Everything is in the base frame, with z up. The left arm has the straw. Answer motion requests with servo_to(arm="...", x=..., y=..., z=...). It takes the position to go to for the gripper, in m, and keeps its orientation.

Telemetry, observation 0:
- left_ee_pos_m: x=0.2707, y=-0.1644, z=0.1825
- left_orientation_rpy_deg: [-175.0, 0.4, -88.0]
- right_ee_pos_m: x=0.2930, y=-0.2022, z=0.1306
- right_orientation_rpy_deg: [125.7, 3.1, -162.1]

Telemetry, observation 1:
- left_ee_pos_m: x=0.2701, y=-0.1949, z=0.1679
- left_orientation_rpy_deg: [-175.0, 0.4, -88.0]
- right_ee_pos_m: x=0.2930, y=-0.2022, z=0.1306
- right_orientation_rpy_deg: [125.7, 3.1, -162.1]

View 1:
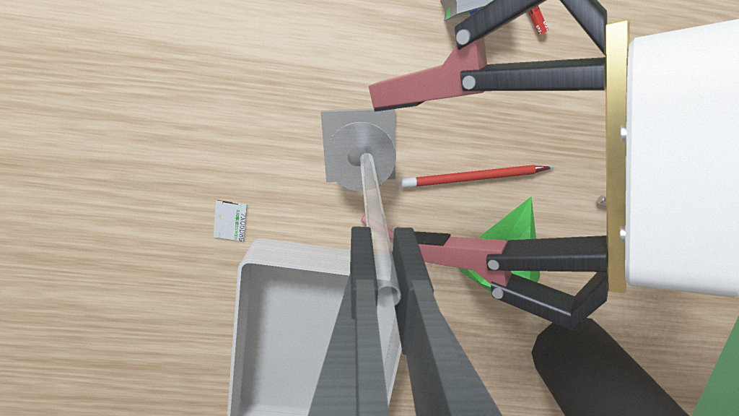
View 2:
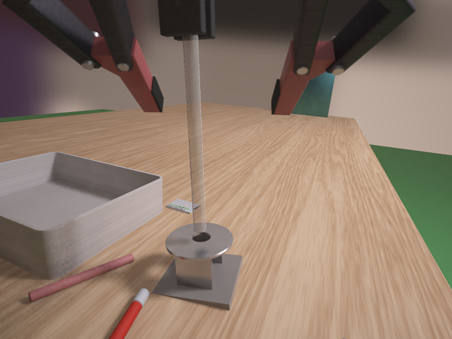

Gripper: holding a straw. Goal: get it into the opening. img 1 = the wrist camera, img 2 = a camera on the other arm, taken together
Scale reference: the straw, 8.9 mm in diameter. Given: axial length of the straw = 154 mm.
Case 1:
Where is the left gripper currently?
x=0.2701, y=-0.1949, z=0.1679
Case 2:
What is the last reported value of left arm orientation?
[-175.0, 0.4, -88.0]
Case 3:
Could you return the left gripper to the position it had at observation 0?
servo_to(arm="left", x=0.2707, y=-0.1644, z=0.1825)
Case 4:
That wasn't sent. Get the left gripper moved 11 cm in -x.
servo_to(arm="left", x=0.1601, y=-0.1949, z=0.1679)
